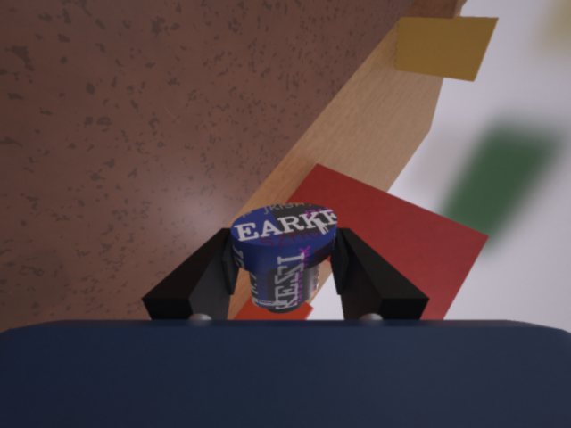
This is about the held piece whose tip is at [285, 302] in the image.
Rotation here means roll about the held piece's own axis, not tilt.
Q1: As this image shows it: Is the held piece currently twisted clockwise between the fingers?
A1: no
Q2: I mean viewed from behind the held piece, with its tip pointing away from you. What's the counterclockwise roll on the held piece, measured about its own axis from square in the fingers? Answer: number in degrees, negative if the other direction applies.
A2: +17.0
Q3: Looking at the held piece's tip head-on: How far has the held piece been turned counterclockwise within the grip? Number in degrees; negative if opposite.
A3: -17.0
